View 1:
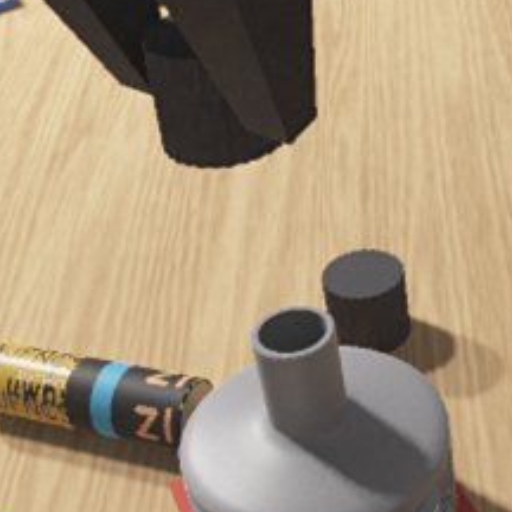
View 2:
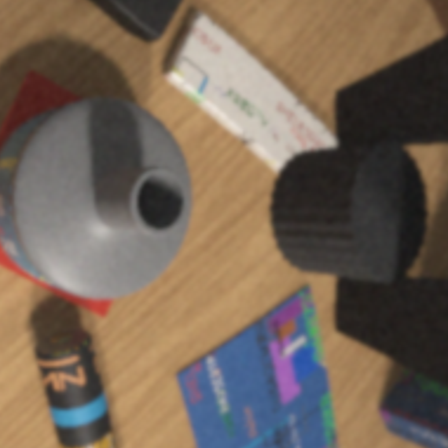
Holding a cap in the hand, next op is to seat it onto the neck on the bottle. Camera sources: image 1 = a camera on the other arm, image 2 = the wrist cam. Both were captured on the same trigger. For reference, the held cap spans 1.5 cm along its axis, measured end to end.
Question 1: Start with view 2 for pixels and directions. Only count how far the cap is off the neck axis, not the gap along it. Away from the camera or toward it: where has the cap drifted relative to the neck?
Away from it

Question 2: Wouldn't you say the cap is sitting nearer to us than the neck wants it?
No

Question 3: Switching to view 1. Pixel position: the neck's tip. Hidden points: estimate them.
(292, 330)

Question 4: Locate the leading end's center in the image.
(227, 134)

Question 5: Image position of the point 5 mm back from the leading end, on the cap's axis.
(221, 99)

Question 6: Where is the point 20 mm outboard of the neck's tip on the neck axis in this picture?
(269, 214)

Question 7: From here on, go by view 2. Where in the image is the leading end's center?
(311, 211)

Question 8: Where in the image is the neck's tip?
(160, 201)

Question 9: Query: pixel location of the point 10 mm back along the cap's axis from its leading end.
(364, 211)

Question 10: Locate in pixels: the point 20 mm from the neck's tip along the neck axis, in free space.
(227, 205)

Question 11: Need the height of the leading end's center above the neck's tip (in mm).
34 mm

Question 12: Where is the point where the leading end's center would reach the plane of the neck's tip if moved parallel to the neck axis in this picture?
(179, 203)

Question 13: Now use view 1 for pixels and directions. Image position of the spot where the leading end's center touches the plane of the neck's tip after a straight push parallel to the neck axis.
(270, 345)
